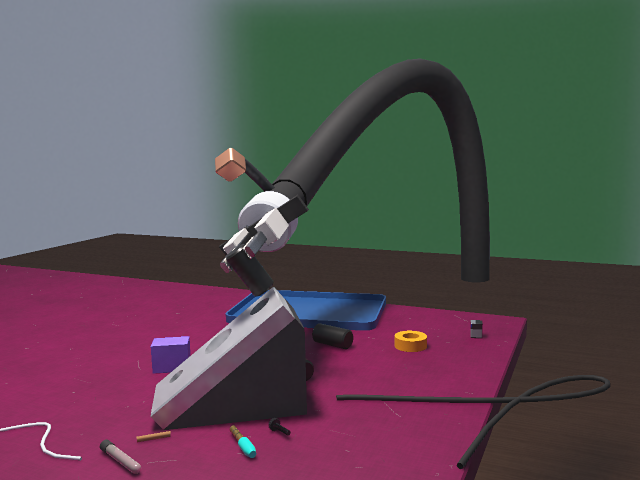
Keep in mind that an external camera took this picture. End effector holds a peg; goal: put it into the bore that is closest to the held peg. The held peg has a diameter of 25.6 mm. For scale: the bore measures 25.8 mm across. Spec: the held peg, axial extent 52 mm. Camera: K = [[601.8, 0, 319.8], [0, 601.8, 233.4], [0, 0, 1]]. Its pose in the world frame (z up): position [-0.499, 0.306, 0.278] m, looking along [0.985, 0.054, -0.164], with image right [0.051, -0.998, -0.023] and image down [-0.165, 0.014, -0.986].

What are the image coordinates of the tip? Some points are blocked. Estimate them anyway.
(264, 289)
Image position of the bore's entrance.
(259, 306)
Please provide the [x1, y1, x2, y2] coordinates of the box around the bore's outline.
[250, 297, 269, 315]
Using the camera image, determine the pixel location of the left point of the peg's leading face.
(256, 296)
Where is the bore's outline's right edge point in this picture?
(268, 298)
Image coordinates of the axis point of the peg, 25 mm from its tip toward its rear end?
(250, 271)
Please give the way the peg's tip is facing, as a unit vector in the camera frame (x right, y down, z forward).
[0.58, 0.79, 0.20]
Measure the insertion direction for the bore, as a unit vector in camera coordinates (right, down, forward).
[0.61, 0.75, 0.24]
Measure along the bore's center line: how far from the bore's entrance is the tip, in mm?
8 mm
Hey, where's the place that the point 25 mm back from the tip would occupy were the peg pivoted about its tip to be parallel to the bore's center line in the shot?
(249, 272)
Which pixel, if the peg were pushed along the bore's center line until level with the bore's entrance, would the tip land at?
(269, 295)
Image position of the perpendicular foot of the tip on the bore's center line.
(254, 300)
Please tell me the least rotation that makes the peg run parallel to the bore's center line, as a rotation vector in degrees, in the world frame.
[-3, -3, 2]
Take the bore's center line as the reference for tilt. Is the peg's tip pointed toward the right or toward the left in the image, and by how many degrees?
Toward the left, 3°
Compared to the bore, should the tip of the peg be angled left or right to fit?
Right.
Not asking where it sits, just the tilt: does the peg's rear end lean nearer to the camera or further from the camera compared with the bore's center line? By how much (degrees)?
2° further
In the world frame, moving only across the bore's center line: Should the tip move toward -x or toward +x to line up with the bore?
-x
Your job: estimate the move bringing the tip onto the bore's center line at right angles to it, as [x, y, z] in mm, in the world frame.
[-8.8, 9.9, -9.0]
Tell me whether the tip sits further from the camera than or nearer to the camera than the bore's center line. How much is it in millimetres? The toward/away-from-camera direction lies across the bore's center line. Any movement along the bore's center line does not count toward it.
Hard to tell from this view: somewhere between 3 mm further and 19 mm further. I'd look again from closer, or from another side.
